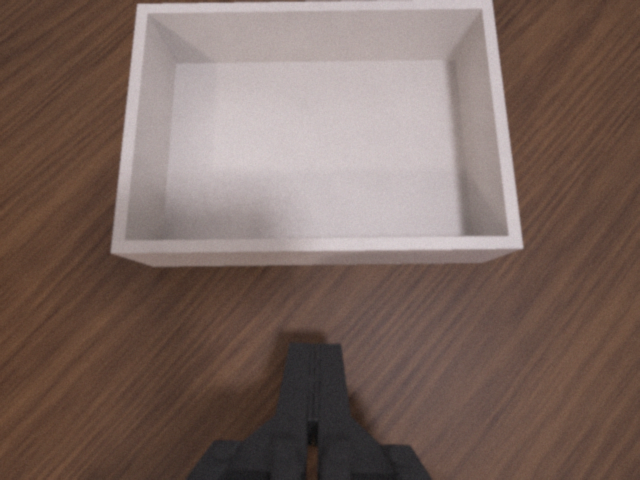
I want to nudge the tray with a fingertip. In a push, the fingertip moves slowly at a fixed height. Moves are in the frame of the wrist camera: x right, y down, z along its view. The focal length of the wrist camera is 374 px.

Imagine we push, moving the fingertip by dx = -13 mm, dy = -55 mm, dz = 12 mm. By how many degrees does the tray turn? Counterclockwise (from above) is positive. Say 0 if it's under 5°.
-8
